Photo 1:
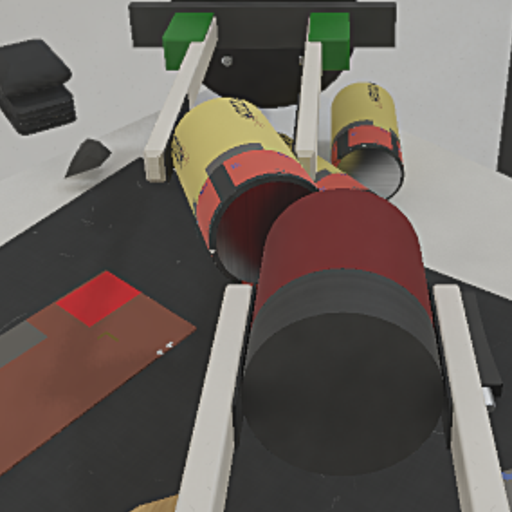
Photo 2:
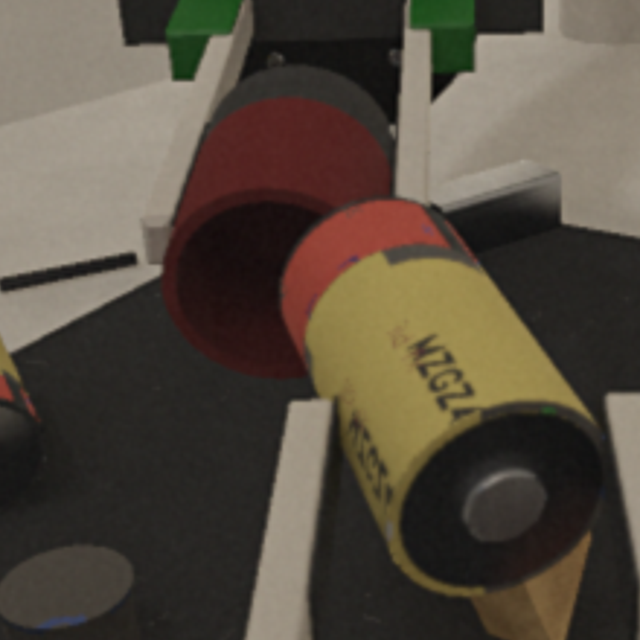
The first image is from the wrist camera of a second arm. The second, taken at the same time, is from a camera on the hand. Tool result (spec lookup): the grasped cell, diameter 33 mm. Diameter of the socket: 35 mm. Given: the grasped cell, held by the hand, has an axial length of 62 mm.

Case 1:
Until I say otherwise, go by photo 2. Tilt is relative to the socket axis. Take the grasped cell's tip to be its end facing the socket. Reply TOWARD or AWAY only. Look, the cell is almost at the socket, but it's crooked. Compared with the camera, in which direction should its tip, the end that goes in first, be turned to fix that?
TOWARD
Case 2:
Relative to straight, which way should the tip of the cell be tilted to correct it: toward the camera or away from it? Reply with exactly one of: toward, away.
toward
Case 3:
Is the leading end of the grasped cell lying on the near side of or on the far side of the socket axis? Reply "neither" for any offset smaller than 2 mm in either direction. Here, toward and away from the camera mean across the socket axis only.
Near side
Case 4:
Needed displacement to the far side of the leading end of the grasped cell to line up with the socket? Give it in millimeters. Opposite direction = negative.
7.6
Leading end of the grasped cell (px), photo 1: (272, 234)
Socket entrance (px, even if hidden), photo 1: (342, 259)
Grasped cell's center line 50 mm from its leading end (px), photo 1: (230, 159)
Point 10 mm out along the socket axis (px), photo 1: (342, 239)
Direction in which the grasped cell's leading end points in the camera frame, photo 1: [0.33, 0.37, -0.87]
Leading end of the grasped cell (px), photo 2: (372, 280)
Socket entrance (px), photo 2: (273, 287)
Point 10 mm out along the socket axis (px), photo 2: (267, 318)
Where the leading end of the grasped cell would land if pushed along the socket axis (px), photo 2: (373, 264)
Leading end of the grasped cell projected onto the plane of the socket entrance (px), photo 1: (271, 244)
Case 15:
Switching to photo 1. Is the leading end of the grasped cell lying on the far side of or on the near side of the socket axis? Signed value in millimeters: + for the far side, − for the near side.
-2.8
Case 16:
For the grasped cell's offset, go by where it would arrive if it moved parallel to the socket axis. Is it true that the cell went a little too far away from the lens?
No
